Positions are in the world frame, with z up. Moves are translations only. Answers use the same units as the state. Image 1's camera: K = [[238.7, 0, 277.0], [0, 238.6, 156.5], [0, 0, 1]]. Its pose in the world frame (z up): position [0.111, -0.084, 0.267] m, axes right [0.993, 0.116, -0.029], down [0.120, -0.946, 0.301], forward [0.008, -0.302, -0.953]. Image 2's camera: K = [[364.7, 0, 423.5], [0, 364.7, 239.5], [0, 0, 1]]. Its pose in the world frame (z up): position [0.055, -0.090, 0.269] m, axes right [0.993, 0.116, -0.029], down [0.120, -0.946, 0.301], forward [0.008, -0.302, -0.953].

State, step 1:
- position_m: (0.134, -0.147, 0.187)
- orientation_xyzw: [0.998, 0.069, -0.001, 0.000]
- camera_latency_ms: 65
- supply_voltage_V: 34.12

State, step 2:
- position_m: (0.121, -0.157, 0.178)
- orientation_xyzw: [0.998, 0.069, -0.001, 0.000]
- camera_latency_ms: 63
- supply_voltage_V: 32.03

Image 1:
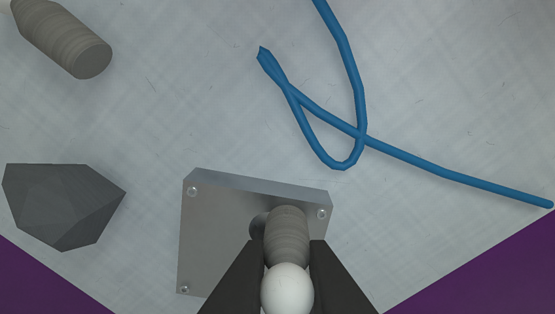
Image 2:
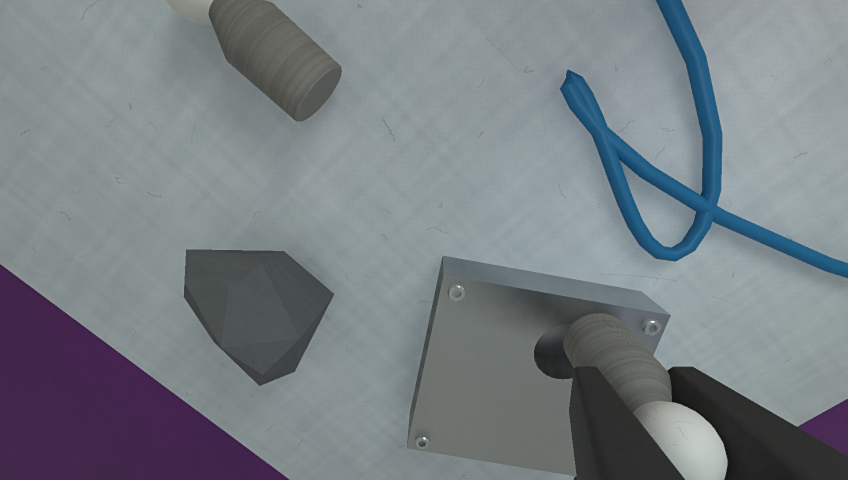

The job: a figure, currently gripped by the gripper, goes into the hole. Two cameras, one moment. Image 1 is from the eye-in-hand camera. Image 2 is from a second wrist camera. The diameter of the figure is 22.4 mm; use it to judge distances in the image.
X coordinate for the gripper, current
0.121 m

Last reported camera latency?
63 ms

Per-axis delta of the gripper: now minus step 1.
(-0.013, -0.010, -0.009)
